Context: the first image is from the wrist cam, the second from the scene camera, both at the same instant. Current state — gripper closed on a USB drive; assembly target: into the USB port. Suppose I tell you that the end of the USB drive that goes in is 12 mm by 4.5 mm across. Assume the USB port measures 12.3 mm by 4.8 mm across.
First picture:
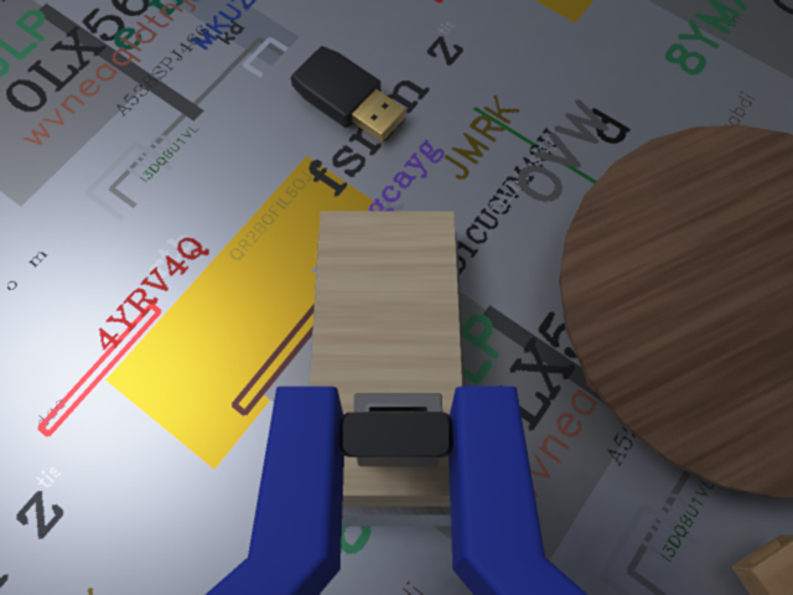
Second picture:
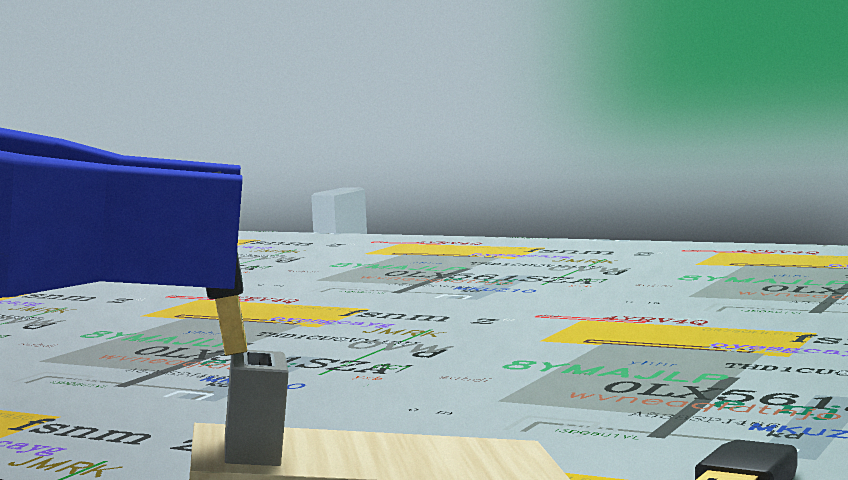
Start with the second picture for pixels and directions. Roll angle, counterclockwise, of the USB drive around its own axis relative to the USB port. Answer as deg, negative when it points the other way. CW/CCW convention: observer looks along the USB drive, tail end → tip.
0

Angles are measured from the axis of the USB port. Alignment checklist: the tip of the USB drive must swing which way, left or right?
left
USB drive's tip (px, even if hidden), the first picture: [397, 438]
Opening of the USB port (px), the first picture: [398, 417]
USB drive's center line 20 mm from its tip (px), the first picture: [396, 435]
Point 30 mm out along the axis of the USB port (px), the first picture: [398, 364]
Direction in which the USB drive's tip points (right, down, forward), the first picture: [0.01, 0.22, 0.97]
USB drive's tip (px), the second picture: [236, 348]
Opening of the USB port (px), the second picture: [259, 359]
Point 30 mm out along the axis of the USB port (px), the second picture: [271, 212]
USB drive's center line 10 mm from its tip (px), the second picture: [227, 300]
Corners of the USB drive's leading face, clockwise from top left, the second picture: [225, 345], [246, 341], [247, 352], [225, 356]
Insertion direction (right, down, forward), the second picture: [-0.09, 0.99, 0.11]
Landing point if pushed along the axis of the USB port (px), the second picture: [235, 357]
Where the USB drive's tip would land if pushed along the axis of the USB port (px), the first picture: [397, 440]

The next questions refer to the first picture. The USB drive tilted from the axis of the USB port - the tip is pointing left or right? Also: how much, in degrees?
0°

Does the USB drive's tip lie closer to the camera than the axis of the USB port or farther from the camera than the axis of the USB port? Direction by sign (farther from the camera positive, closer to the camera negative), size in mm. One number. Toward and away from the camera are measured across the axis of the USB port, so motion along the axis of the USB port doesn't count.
-4.8

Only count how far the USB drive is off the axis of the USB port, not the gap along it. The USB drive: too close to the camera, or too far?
Too close
